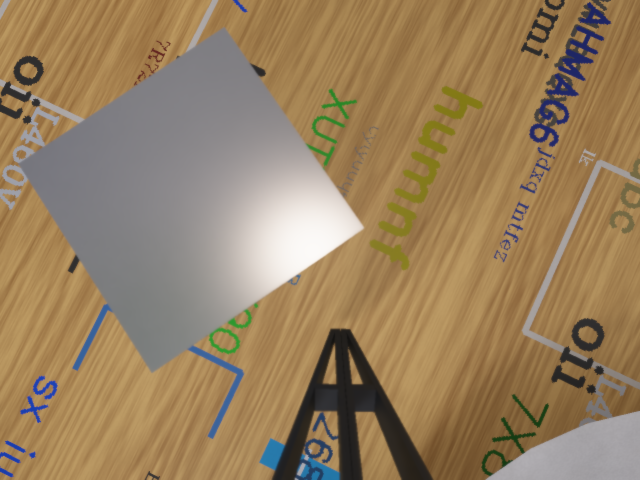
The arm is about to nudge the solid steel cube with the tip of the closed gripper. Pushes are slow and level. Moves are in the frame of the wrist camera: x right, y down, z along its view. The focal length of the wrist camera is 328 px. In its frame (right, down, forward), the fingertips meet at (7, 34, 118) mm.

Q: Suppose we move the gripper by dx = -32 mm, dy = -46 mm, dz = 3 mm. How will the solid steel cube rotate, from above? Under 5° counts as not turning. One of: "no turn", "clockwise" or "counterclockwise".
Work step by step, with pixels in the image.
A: The push goes from (340, 333) to (251, 206).
In the image, it goes mostly up.
The center of mass is at (226, 212). Projected to the push's height, it's at (244, 220).
The push's line passes right of the center of mass.
Pushing up, right of the center of mass, turns it counterclockwise.
Answer: counterclockwise
